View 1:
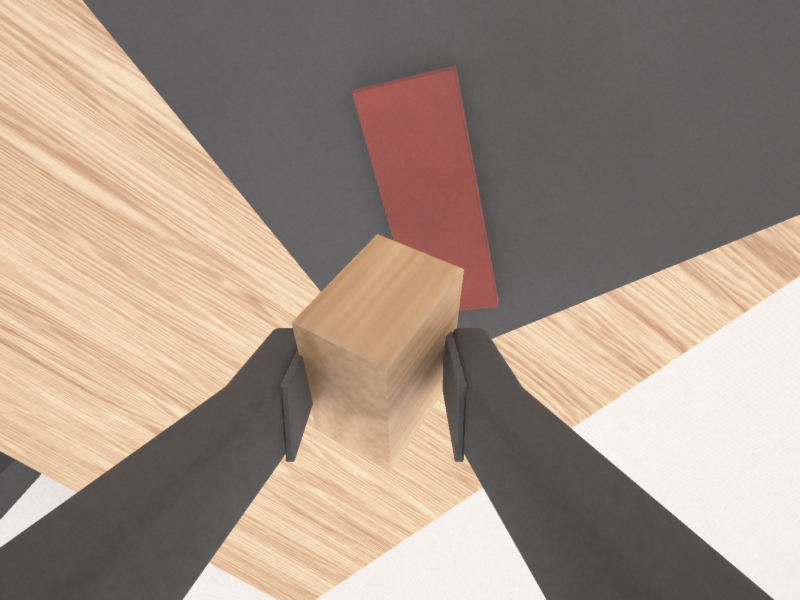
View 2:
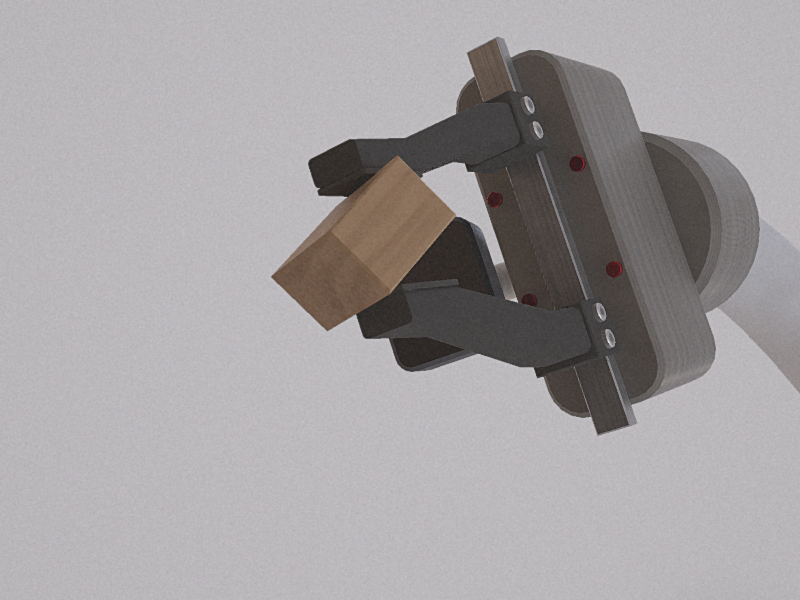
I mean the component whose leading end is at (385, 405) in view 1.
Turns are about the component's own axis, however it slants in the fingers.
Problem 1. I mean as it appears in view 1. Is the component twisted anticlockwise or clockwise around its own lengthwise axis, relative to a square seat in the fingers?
Clockwise
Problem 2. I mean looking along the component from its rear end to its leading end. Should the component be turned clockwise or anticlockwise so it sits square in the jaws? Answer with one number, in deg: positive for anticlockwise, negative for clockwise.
31
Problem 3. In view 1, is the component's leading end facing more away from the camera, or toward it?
Away
